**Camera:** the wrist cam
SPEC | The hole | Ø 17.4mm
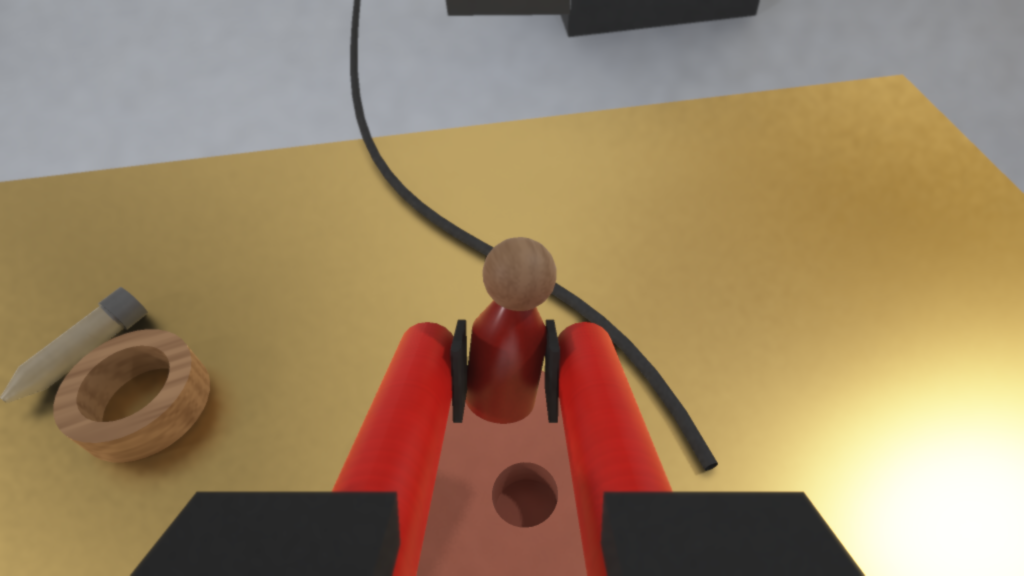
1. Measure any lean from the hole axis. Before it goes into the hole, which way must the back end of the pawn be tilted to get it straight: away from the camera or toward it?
The back end must be tilted 14° toward the camera.

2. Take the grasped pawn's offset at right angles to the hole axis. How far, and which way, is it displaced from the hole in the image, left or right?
3 mm left

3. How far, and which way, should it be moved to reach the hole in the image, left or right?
3 mm right

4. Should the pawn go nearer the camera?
Yes

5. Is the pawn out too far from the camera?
Yes

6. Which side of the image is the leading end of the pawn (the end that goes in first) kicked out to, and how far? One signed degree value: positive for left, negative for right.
12°

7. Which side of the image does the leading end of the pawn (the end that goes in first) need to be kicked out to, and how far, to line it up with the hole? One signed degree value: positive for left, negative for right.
-12°

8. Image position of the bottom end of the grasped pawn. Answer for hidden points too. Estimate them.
x=499, y=398

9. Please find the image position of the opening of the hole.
x=524, y=493

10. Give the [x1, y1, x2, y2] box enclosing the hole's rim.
[491, 462, 557, 527]

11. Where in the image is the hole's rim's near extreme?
x=529, y=527

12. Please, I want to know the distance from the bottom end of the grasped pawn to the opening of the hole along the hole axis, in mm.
31

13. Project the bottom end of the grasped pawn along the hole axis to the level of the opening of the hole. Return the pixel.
x=508, y=454

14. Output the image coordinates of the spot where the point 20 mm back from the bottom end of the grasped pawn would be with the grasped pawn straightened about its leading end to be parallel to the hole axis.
x=492, y=350
